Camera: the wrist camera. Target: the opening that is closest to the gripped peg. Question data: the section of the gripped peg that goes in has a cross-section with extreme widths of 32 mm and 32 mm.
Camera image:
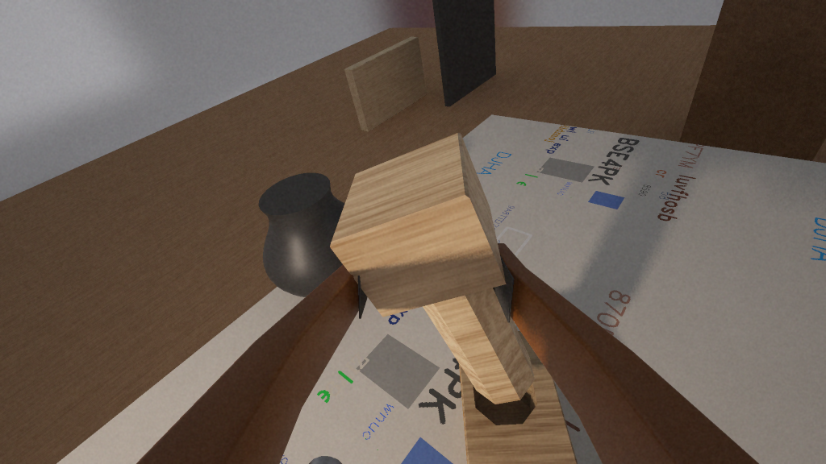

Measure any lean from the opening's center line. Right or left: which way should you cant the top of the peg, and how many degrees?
Right, 15 degrees
